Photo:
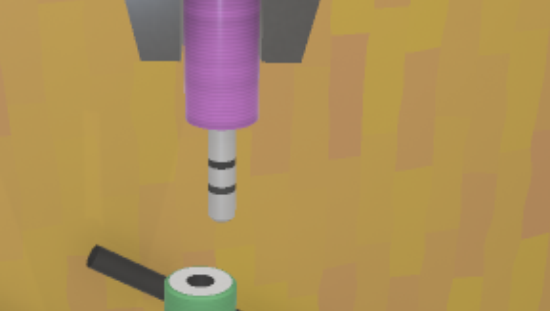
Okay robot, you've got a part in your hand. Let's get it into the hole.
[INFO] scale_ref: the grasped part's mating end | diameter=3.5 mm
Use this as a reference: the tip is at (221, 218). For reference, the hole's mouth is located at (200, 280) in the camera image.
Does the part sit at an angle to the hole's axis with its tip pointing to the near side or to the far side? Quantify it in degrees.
far side, 4°
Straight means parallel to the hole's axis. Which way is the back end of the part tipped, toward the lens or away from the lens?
Toward the lens
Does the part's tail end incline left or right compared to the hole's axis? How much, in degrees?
left, 1°
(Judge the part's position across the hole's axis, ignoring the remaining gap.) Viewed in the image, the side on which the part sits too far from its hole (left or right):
Right
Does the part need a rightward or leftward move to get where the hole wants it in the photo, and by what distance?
Leftward, 2.7 mm
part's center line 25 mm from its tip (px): (221, 28)
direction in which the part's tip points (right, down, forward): [0.01, 0.90, 0.44]
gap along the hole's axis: 9.2 mm
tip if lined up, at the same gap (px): (201, 218)
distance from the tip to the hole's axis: 2.7 mm
